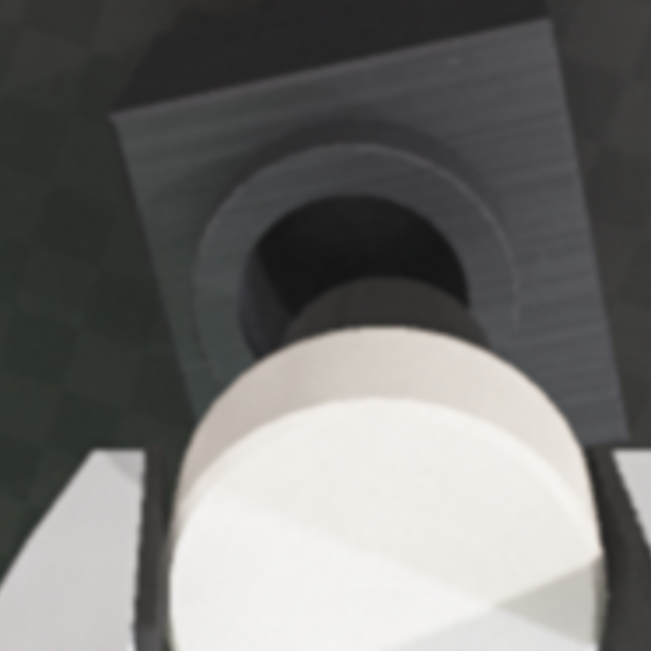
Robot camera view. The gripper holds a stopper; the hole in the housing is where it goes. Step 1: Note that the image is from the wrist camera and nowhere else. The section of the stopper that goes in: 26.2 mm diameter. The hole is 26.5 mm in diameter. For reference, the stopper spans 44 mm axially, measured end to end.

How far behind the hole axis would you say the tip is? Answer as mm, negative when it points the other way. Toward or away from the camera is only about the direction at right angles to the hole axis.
-0.3
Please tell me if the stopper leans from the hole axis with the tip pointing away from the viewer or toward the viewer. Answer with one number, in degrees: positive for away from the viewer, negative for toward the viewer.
-2
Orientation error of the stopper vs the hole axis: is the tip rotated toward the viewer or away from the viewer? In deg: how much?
Toward, 2 degrees
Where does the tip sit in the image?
(385, 380)
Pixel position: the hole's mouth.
(352, 305)
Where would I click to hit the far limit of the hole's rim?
(344, 411)
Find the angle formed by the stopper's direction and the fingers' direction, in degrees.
5 degrees
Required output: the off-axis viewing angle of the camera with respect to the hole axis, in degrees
20 degrees
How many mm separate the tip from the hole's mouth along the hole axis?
22.2 mm
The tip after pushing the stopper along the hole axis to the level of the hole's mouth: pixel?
(389, 305)
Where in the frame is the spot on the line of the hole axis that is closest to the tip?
(344, 379)
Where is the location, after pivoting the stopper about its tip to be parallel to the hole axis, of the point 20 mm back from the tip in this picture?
(380, 462)
